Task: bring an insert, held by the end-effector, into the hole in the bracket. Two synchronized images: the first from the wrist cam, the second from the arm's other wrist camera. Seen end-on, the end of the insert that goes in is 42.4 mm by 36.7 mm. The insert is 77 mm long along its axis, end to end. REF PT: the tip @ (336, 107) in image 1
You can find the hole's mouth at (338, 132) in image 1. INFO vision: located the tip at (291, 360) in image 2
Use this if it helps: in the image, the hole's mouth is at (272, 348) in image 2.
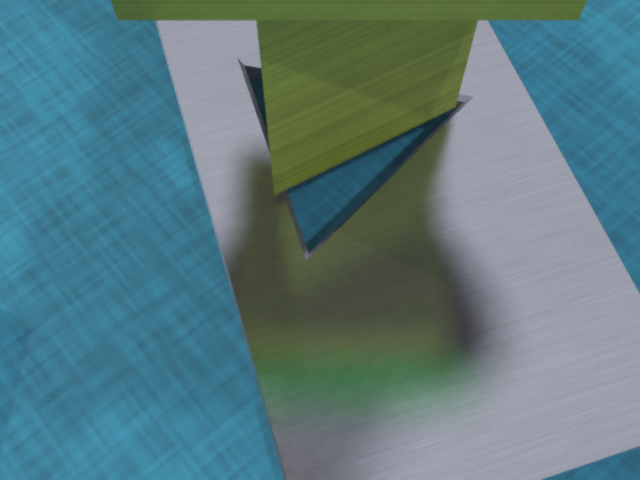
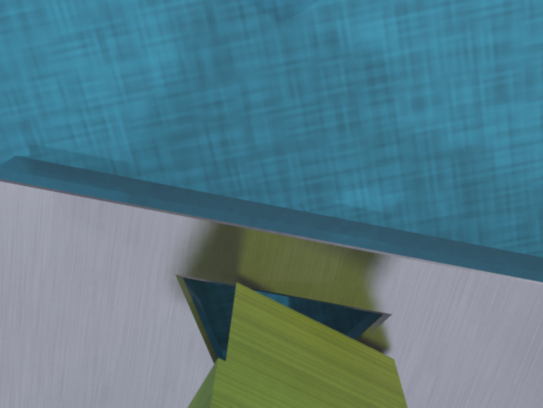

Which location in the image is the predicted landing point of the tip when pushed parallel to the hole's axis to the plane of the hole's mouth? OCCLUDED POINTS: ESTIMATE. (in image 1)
(336, 112)

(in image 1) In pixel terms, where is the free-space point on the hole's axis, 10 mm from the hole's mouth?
(339, 102)

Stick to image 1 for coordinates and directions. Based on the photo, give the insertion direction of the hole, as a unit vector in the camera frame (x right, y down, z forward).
[0.01, 0.46, 0.89]

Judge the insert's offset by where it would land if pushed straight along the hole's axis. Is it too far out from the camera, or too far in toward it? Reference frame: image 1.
Too far out from the camera, 5.1 mm.

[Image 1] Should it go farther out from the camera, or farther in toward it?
Farther in toward the camera, 5.1 mm.

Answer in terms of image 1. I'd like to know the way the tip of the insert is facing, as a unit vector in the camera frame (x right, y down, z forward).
[0.00, 0.46, 0.89]

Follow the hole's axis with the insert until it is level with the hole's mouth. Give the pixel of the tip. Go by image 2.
(291, 355)

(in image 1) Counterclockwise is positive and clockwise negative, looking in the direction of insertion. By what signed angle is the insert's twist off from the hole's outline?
-17.4°

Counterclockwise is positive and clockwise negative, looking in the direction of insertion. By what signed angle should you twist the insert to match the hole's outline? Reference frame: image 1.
+17.4°
